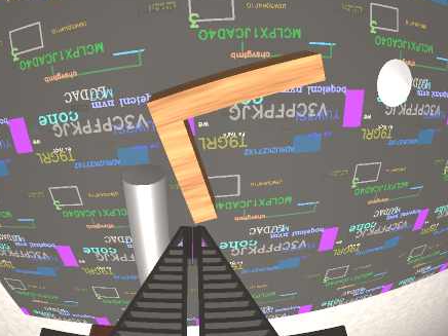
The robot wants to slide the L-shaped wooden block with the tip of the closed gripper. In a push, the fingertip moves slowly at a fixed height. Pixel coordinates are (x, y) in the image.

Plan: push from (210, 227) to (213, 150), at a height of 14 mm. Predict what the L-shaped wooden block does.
It slides along with almost no turn.
